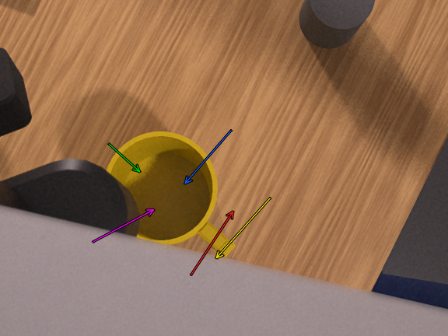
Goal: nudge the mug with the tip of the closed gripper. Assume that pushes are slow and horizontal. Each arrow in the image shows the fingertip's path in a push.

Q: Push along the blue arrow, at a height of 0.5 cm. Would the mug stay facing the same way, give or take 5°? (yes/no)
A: yes
